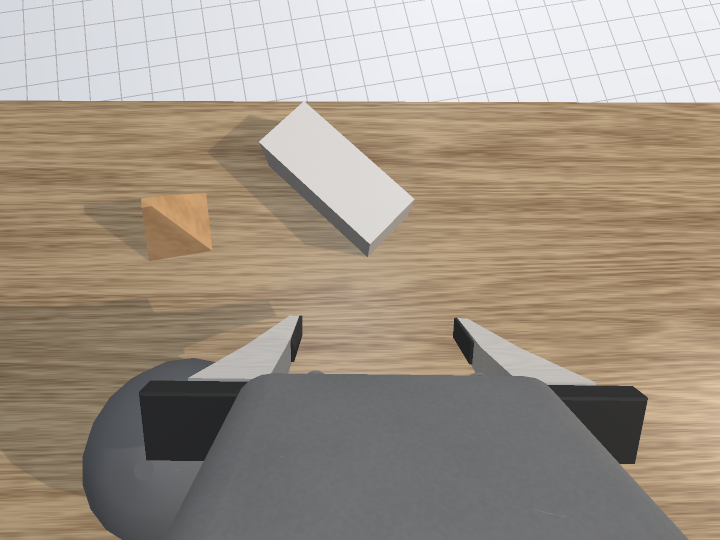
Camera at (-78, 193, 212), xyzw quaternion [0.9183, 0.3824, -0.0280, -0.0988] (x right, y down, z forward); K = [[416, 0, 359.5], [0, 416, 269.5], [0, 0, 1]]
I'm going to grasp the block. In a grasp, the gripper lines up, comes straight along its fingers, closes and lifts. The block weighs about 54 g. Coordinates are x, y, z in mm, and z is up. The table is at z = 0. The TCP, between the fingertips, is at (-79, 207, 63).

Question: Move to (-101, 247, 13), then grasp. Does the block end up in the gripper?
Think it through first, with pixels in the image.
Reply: Open fingertips: (341, 242) and (450, 244)
Their height above the table: 13 mm
Way in: clear.
The fingers overlap it by 13 mm from their tips.
They only catch its edge, so the first finger pushes it aside.
Answer: No

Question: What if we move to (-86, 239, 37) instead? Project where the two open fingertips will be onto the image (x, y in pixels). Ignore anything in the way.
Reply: (350, 264) and (475, 267)

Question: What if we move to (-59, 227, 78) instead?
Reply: (383, 322) and (550, 324)

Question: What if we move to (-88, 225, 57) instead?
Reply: (321, 276) and (463, 278)

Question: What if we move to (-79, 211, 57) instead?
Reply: (311, 319) and (455, 321)
